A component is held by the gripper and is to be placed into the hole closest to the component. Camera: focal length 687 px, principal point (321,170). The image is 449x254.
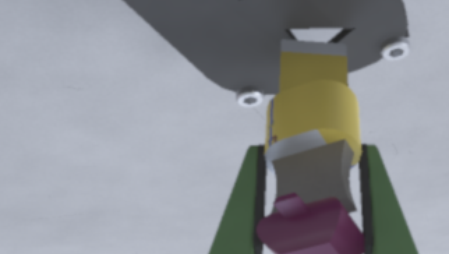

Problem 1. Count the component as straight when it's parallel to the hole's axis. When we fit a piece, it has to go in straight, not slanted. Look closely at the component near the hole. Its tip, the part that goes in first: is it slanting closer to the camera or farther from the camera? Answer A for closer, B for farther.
B
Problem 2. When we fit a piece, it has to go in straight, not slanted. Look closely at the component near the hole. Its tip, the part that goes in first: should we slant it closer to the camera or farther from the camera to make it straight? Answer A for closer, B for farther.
A
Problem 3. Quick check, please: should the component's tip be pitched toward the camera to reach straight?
Yes
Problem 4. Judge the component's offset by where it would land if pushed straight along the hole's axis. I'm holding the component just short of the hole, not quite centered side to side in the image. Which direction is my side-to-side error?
Leftward.
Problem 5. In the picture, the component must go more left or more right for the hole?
More right
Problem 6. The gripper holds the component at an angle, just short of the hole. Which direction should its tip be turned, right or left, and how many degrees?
Left, 5.6 degrees
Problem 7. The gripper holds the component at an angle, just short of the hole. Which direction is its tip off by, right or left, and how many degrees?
Right, 5.6 degrees
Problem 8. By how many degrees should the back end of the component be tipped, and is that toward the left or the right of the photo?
5.6°, toward the right.
